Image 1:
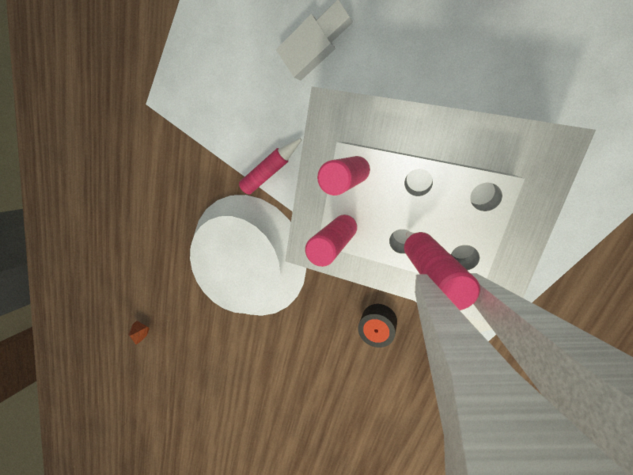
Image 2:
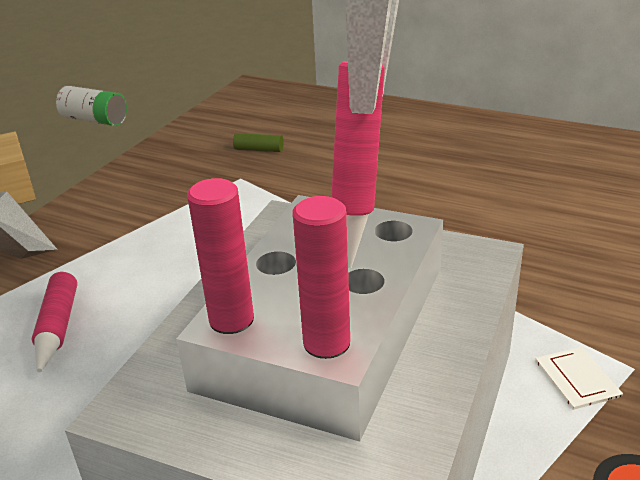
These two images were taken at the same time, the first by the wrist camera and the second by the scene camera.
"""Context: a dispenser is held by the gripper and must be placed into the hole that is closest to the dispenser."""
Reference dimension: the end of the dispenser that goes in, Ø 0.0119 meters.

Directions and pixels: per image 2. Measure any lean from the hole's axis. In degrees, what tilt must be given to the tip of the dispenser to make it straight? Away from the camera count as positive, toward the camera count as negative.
+17°
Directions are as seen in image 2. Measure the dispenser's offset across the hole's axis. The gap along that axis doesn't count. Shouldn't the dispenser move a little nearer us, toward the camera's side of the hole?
Yes
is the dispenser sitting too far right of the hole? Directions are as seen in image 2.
no
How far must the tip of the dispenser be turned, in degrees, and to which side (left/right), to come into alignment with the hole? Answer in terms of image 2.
5 degrees, right
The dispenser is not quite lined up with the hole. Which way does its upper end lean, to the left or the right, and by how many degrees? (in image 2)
To the right, 5°
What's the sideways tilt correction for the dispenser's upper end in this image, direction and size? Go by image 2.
Left, 5°
